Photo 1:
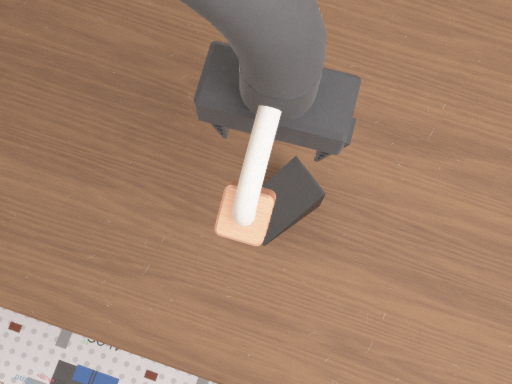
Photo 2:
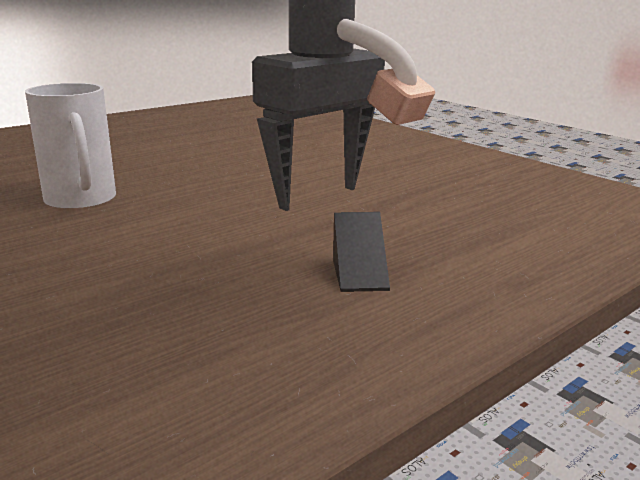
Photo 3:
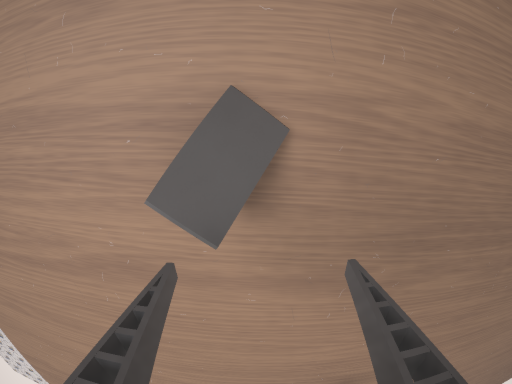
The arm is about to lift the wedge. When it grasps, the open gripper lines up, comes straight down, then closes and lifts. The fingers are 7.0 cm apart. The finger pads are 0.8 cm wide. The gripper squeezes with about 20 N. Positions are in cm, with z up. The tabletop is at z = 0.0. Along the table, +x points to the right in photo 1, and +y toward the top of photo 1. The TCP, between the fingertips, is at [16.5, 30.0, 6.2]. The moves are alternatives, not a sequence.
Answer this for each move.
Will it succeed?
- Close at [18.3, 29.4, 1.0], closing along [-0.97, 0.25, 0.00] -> No.
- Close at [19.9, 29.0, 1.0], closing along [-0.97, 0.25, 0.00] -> No.
